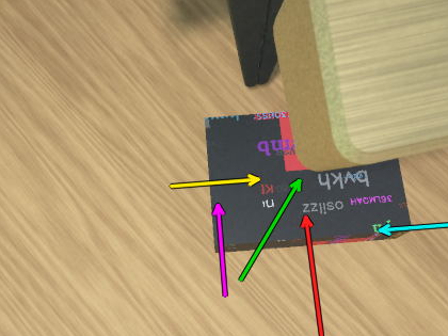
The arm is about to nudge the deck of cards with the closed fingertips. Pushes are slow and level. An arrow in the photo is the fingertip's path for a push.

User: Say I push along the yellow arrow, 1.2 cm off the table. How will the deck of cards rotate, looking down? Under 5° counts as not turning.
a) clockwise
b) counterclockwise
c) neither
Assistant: c
